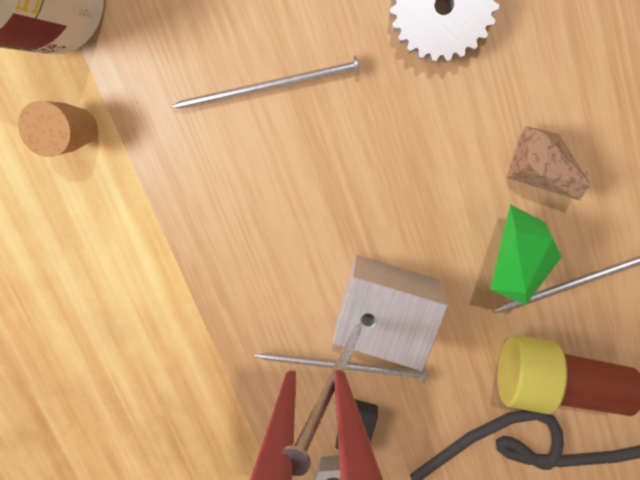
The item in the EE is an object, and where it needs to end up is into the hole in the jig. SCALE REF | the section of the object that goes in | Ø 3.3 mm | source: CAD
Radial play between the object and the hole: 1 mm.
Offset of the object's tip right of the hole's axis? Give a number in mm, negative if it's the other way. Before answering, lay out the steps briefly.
Tip at (360, 323), hole at (368, 320)
Gap along the axis ≈ 3.4 mm
Pushed straight in, it lands at (360, 319)
Its miss has a component of 7.4 px left
Scale that way ≈ 2.74 px/mm
Offset = 7.4 / 2.74 = 2.7 mm
Final answer: -2.7
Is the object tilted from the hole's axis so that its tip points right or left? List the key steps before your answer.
Tip at (360, 323)
50 mm back along its center line: (323, 401)
If it were straight, that would be at (353, 404)
The difference has a component of 30.8 px left
At about 3.76 px/mm, that's 30.8 / 3.76 = 8.2 mm
Its tail end leans asin(8.2 / 50) = 9° that way, so its tip points right
Final answer: right
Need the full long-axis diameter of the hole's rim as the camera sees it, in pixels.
14 px
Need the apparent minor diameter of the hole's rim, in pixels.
13 px
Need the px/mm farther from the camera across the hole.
2.5
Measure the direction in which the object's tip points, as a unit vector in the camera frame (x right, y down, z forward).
[0.28, -0.26, 0.92]
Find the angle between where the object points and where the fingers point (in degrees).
19°
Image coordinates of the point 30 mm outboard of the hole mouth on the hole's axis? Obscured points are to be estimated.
(366, 361)
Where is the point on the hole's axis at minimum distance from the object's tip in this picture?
(368, 324)
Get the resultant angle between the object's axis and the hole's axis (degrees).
9°
